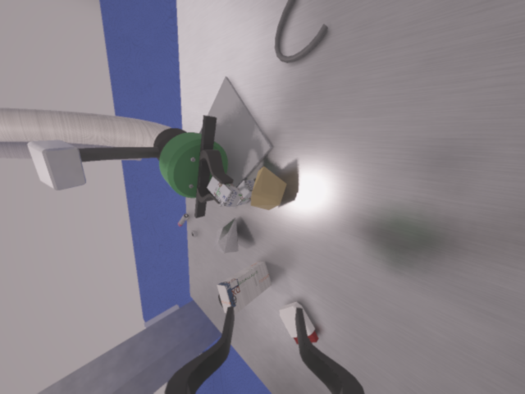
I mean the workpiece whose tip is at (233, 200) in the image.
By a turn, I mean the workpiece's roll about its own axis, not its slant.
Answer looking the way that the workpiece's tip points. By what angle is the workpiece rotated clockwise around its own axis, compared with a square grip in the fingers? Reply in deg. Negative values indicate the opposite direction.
-20
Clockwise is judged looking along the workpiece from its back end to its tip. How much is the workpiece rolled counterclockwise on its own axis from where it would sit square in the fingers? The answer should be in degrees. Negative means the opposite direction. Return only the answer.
20
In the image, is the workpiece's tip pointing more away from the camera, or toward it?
toward
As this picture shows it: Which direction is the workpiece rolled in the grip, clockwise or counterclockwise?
clockwise
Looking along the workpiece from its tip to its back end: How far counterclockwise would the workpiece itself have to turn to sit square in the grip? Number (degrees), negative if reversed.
20
